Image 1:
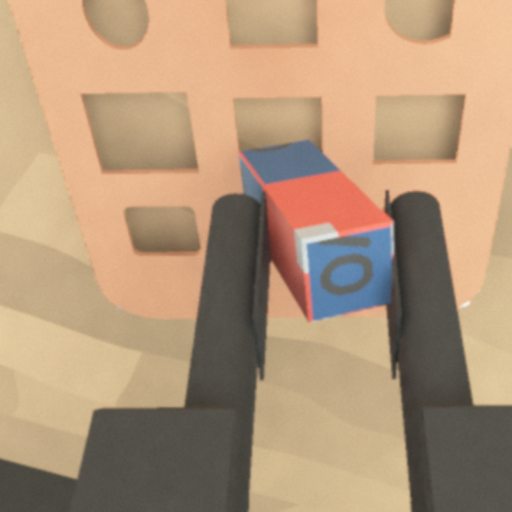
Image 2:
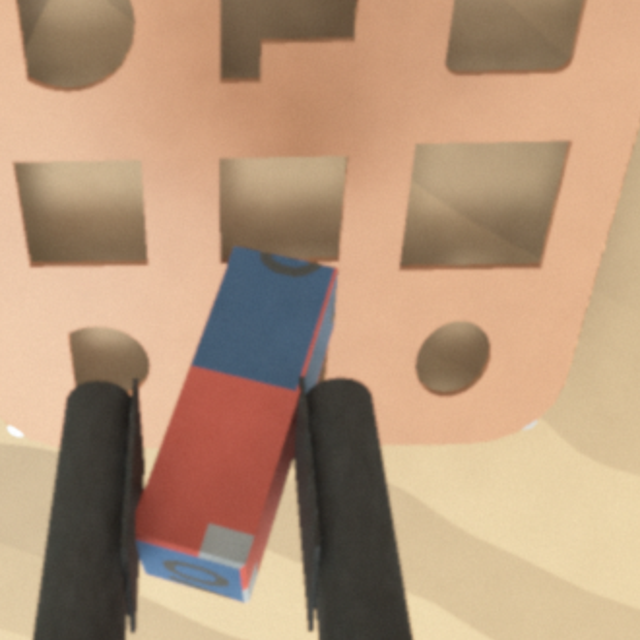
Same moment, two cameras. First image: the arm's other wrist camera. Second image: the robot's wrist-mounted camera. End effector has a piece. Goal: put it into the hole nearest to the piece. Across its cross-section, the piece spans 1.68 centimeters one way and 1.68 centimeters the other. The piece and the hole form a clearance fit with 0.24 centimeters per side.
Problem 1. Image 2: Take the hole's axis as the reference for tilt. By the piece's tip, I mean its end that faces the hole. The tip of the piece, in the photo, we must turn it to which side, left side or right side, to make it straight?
left
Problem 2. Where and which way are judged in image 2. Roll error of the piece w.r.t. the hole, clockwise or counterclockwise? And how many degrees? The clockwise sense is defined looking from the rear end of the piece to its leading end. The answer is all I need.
0°
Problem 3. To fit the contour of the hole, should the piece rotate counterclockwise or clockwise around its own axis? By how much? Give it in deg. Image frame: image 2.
0°
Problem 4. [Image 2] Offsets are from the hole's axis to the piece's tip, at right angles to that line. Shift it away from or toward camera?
Toward
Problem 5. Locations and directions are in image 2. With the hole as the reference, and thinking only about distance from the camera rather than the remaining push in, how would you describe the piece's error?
Further from the camera than the target
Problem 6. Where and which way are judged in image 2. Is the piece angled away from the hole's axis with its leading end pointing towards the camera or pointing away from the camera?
towards
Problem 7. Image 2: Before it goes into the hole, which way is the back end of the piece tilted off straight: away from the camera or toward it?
The back end is tilted 18° away from the camera.
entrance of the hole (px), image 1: (279, 132)
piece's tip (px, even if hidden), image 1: (276, 178)
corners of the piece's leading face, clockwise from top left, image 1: (240, 152), (305, 141), (310, 202), (247, 214)
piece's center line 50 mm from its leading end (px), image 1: (349, 271)
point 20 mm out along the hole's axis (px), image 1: (276, 185)
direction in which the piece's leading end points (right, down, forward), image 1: [-0.29, -0.37, 0.88]
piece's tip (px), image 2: (286, 284)
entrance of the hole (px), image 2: (281, 212)
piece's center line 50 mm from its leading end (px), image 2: (191, 566)
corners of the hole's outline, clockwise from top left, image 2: (218, 158), (348, 156), (339, 262), (219, 264)
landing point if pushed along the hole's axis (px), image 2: (280, 218)
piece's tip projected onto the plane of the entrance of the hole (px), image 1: (279, 128)
